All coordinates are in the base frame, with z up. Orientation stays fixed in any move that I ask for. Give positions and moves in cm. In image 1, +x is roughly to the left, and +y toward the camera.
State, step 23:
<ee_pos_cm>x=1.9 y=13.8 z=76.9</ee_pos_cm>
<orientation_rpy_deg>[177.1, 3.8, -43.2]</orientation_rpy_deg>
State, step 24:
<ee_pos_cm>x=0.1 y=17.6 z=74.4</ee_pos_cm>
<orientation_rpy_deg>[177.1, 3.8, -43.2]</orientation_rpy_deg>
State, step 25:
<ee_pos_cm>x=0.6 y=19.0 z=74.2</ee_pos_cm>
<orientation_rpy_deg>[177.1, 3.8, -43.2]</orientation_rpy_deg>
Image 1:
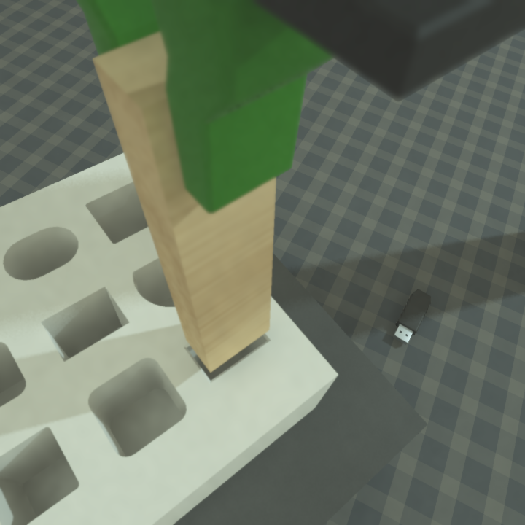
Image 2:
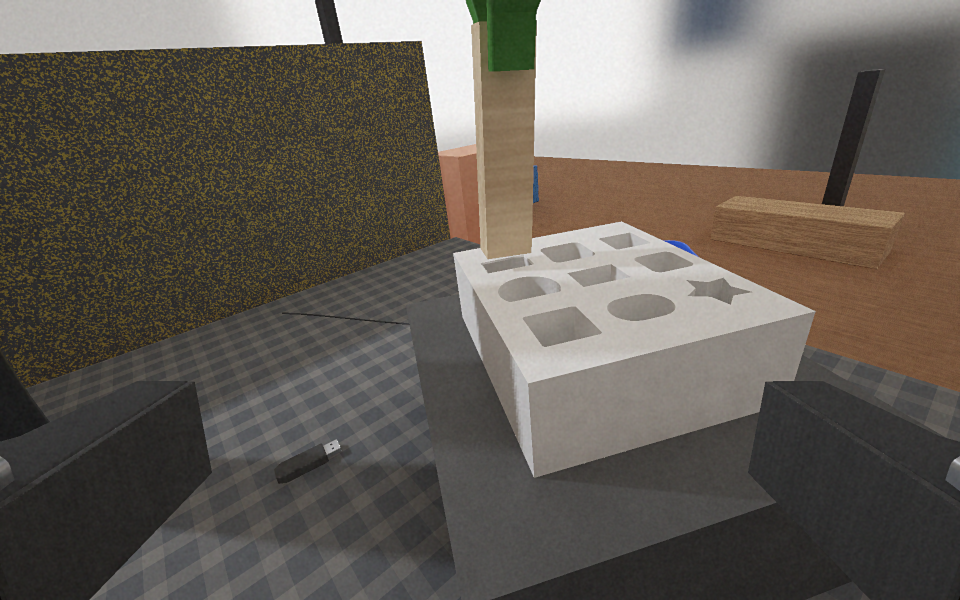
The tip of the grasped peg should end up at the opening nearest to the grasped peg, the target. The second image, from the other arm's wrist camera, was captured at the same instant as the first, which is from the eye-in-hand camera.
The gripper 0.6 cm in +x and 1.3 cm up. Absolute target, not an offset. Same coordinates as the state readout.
x=1.2 y=19.0 z=75.5
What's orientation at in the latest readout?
[177.1, 3.8, -43.2]
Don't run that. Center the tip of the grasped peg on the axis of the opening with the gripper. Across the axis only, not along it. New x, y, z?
x=0.6 y=19.0 z=74.2
